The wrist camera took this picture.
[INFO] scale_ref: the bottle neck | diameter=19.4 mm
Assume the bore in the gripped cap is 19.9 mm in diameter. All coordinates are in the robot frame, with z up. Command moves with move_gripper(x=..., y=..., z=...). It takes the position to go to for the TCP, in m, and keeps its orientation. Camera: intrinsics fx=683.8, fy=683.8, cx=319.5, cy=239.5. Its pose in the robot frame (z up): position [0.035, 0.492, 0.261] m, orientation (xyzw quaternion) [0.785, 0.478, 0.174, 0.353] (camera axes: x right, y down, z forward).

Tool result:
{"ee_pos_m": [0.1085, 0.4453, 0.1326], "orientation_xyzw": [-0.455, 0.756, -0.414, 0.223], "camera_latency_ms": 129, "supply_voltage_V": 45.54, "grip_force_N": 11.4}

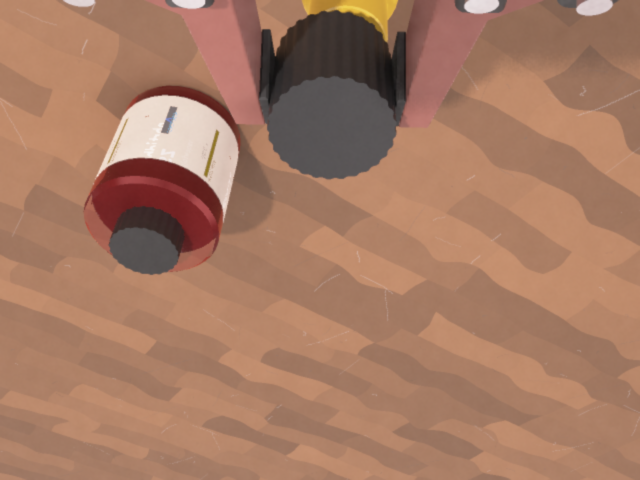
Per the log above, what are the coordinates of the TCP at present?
[0.1085, 0.4453, 0.1326]

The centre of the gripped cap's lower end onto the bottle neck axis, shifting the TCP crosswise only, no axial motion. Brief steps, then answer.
Now at [0.1085, 0.4453, 0.1326]
Move by [0.0018, 0.0019, 0.0000]
x: 0.1085 + 0.0018 = 0.1103
y: 0.4453 + 0.0019 = 0.4472
z: 0.1326 + 0.0000 = 0.1326
=> move_gripper(x=0.1103, y=0.4472, z=0.1326)

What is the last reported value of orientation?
[-0.455, 0.756, -0.414, 0.223]
